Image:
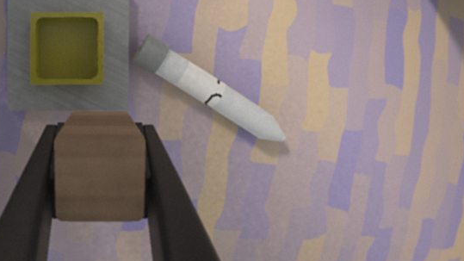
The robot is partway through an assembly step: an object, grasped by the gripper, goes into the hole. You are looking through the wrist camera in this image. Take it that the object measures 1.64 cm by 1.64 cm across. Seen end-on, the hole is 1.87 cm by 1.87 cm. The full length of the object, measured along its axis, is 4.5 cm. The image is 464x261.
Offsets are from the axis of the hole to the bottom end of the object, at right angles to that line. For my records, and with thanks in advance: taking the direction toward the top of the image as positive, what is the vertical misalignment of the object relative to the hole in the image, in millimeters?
-26.2 mm

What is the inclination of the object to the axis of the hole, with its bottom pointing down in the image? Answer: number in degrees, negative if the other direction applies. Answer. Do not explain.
0

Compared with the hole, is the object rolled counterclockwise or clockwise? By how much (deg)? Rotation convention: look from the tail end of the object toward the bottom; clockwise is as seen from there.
0°

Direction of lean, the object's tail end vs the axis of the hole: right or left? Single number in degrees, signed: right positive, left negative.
-3

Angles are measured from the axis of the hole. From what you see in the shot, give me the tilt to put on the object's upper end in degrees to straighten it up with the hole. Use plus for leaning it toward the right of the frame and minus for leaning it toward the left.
3°

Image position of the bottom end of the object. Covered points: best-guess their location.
(99, 140)

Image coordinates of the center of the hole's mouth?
(66, 48)

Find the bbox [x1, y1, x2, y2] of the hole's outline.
[35, 17, 98, 79]

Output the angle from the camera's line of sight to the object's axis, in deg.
9

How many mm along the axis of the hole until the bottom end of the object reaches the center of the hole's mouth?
Unclear from nearly end-on: roughly 6 to 21 mm. A side view would help.

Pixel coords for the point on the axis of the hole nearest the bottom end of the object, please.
(65, 46)

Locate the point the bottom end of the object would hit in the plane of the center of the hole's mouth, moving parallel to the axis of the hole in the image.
(98, 135)

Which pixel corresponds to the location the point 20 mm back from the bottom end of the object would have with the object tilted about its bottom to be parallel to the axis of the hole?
(103, 153)
